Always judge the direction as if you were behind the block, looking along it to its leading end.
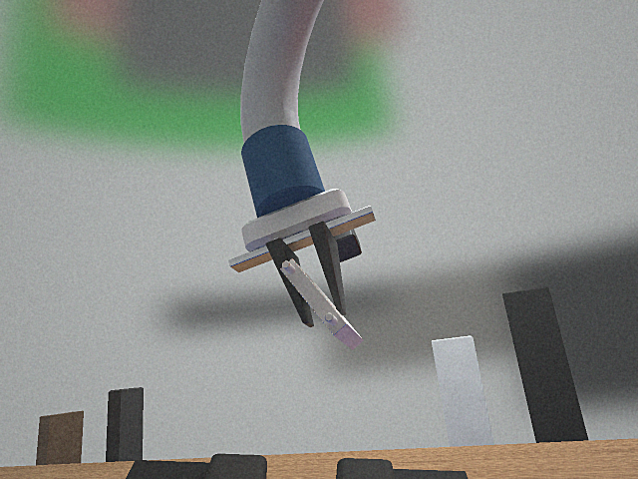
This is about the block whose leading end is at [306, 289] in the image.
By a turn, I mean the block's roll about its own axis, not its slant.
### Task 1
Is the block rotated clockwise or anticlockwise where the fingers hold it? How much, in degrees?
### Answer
22° clockwise
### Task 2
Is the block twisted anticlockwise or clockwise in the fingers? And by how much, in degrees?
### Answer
22° clockwise
